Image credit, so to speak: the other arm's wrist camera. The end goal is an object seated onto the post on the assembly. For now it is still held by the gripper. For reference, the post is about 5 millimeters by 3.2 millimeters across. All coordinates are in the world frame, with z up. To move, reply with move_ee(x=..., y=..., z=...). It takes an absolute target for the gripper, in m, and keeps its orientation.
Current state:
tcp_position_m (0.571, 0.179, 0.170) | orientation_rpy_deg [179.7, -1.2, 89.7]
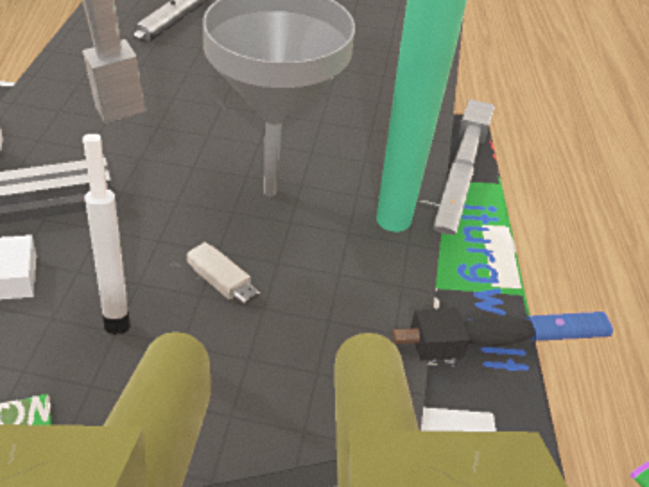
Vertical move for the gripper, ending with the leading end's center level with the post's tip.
move_ee(x=0.571, y=0.179, z=0.162)
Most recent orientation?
[179.7, -1.2, 89.7]
